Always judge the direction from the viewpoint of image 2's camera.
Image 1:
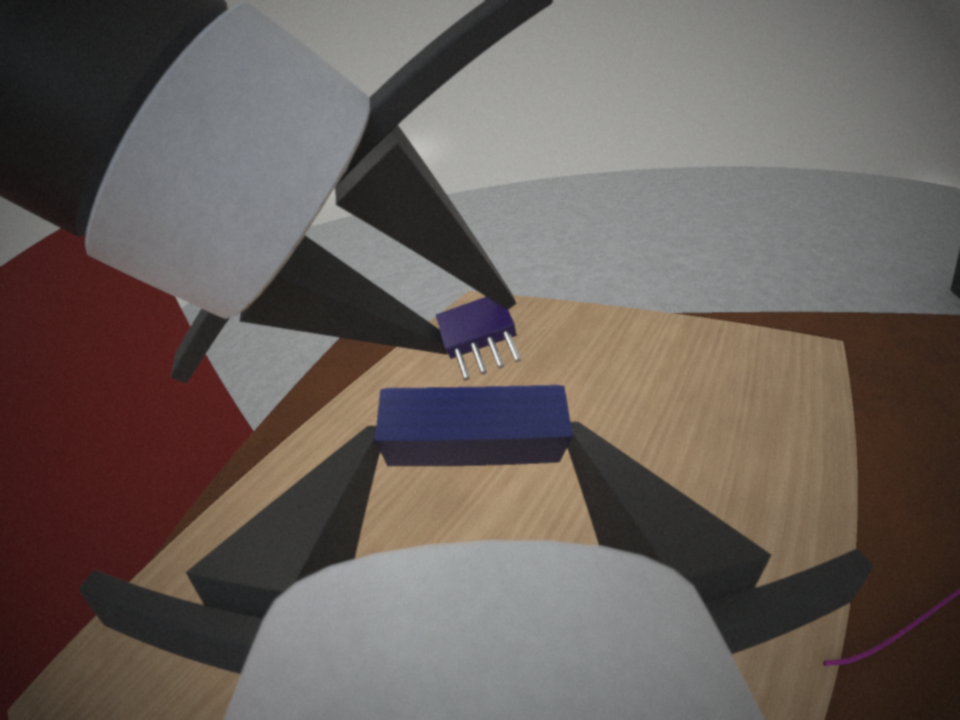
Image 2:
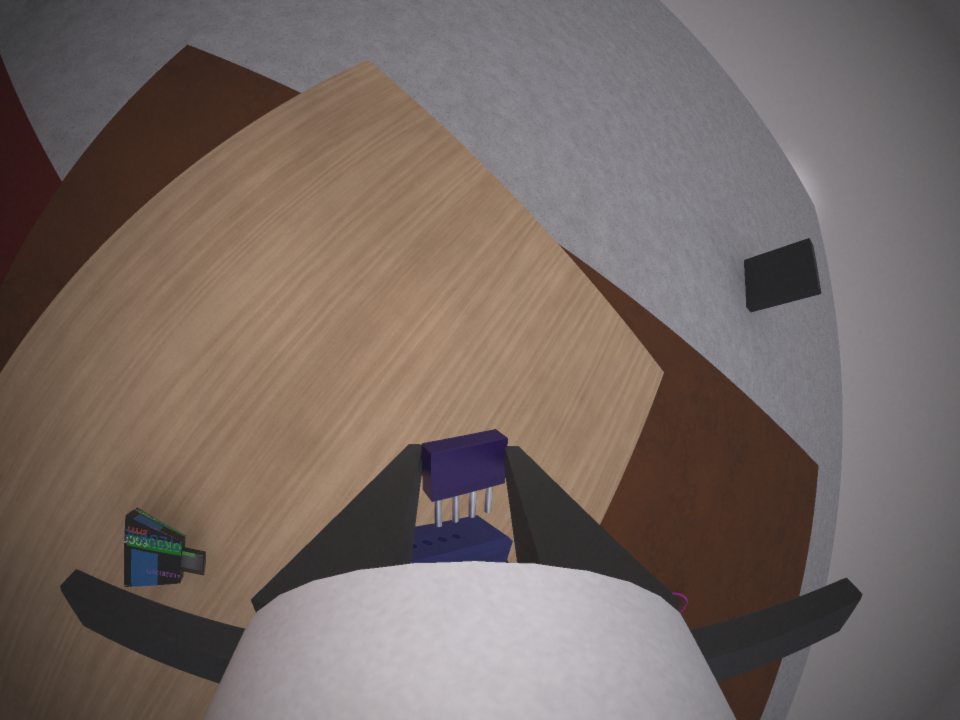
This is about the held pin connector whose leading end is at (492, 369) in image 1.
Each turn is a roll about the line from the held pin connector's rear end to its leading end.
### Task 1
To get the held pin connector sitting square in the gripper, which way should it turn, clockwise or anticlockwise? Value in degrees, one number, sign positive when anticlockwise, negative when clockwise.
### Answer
-26.6
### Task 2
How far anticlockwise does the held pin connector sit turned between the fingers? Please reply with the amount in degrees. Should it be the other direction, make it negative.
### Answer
+26.6
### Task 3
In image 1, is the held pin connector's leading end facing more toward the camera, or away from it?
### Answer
toward
